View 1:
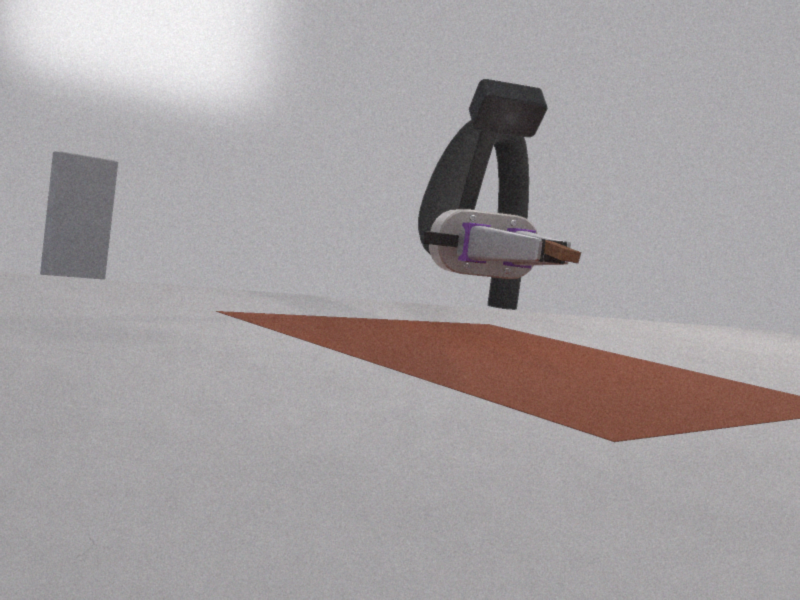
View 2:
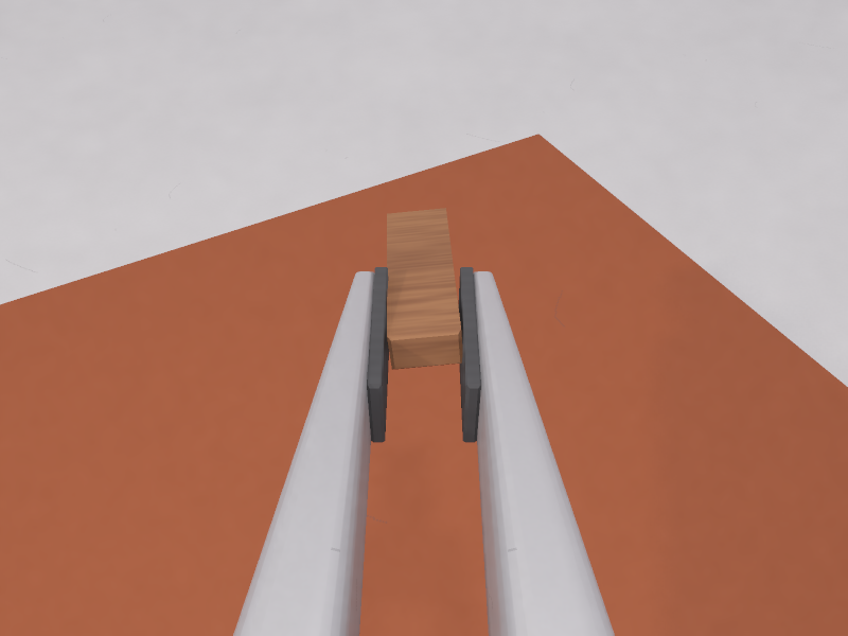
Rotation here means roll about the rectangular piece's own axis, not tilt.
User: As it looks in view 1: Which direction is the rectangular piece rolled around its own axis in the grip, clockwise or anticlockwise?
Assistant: Clockwise
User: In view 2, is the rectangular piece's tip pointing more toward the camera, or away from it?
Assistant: Away
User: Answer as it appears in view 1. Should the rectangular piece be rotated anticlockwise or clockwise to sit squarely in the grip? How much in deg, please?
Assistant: Anticlockwise, 5°
